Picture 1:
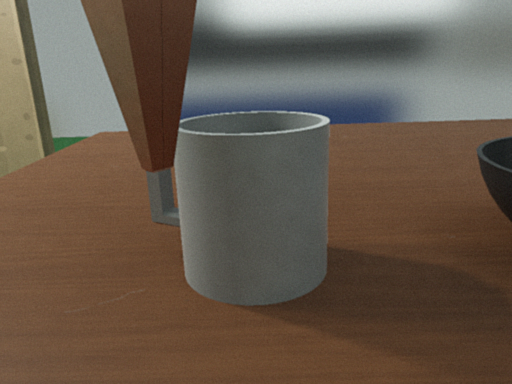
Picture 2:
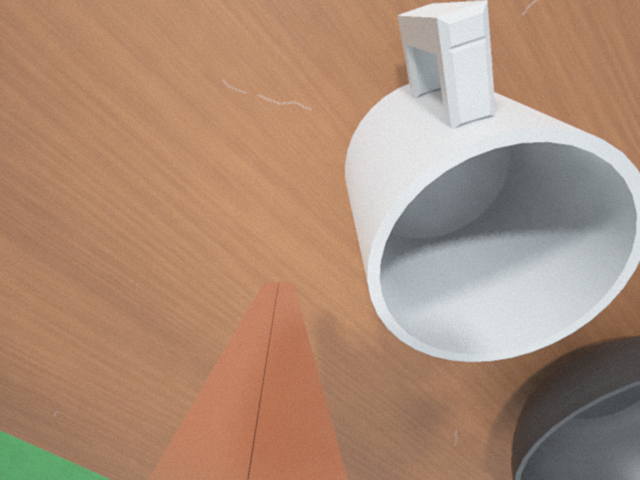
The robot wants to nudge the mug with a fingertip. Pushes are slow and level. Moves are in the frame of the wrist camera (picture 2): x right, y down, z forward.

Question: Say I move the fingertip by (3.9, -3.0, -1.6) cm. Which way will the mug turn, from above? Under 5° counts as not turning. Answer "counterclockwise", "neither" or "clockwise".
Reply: clockwise

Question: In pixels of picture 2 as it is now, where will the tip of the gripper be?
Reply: (409, 192)

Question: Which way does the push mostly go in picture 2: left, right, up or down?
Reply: right
